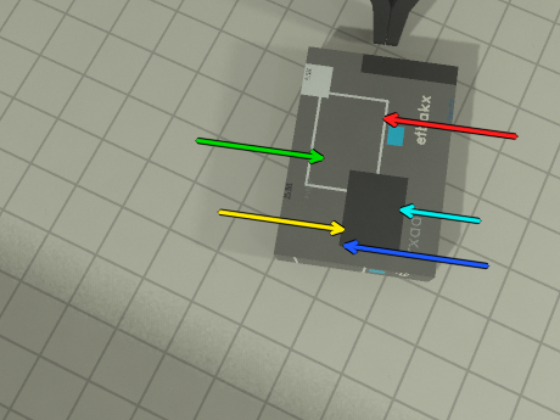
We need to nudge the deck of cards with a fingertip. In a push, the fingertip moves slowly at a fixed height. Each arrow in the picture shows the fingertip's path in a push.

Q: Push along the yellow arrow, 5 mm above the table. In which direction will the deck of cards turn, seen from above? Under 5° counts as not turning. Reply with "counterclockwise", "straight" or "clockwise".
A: counterclockwise
